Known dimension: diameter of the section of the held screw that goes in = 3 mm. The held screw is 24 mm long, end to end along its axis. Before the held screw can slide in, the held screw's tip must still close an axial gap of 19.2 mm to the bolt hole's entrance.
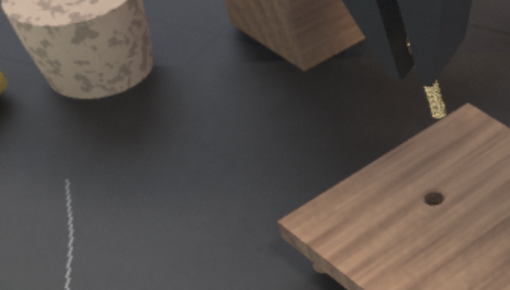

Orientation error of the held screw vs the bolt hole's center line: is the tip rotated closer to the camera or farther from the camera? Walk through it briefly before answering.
Tip at [439, 114]
10 mm back along its center line: [430, 83]
If it were straight, that would be at [435, 77]
The difference has a component of 4.7 px closer to the camera
At about 2.88 px/mm, that's 4.7 / 2.88 = 1.6 mm
Its top leans asin(1.6 / 10) = 9° that way, so its tip points farther from the camera
=> farther
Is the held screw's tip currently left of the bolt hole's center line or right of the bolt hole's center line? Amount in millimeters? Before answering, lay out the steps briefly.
Tip at [439, 114], bolt hole at [433, 196]
Gap along the axis ≈ 19.2 mm
Pushed straight in, it lands at [446, 178]
Its miss has a component of 15.2 px right
Scale that way ≈ 4.41 px/mm
Offset = 15.2 / 4.41 = 3.4 mm
=> right, 3.4 mm
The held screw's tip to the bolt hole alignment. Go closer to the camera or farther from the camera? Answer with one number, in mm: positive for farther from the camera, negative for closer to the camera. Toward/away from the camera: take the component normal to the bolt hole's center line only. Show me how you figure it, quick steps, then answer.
Tip at [439, 114], bolt hole at [433, 196]
Gap along the axis ≈ 19.2 mm
Pushed straight in, it lands at [446, 178]
Its miss has a component of 16.4 px farther from the camera
Scale that way ≈ 2.96 px/mm
Offset = 16.4 / 2.96 = 5.5 mm
=> -5.5
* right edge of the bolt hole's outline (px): [443, 195]
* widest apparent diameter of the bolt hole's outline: 20 px
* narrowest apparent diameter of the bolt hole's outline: 14 px
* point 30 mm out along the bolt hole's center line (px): [420, 91]
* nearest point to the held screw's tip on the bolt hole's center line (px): [425, 131]
